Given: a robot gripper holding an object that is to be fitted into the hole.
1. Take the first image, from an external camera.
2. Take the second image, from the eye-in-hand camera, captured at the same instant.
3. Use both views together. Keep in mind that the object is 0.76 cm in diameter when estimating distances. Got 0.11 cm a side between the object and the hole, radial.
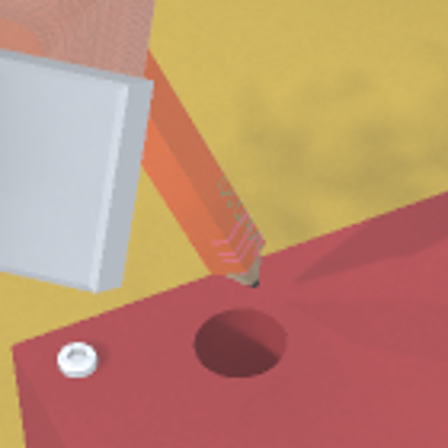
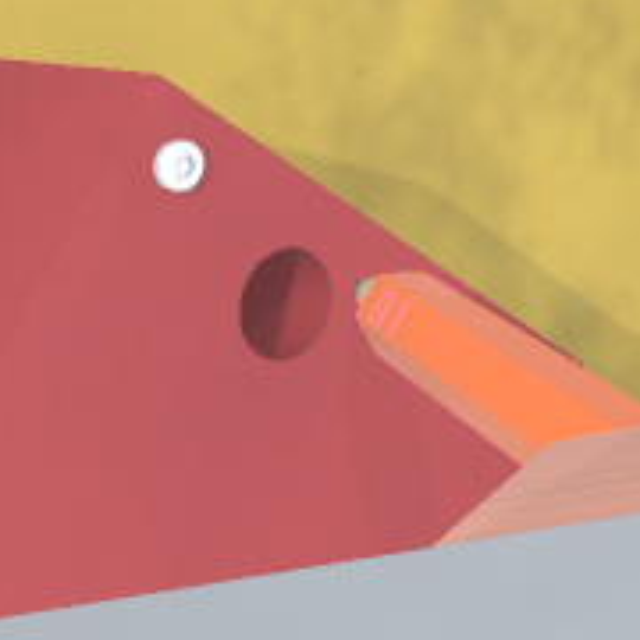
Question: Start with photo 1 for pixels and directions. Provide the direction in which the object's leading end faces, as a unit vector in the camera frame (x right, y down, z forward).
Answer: [0.30, 0.47, 0.83]
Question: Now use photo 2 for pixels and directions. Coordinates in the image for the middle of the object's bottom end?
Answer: [360, 285]
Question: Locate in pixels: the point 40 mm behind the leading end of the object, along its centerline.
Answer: [531, 401]
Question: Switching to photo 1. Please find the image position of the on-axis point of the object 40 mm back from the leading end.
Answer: [160, 132]
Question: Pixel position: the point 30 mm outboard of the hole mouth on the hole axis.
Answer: [221, 145]
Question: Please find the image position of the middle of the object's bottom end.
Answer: [255, 284]
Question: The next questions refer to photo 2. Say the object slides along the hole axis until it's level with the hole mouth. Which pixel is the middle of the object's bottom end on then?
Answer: [335, 280]
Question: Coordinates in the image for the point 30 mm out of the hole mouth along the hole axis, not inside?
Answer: [526, 355]
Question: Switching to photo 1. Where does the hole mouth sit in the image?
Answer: [240, 343]
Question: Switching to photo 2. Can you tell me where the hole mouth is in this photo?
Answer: [286, 303]
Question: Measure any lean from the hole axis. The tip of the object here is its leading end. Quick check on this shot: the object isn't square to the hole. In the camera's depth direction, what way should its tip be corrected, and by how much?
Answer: Toward the camera, 20°
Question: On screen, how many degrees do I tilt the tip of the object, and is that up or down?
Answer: 8°, down
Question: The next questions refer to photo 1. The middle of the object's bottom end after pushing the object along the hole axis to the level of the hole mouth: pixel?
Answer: [257, 306]
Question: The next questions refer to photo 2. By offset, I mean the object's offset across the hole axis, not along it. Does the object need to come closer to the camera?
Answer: Yes.
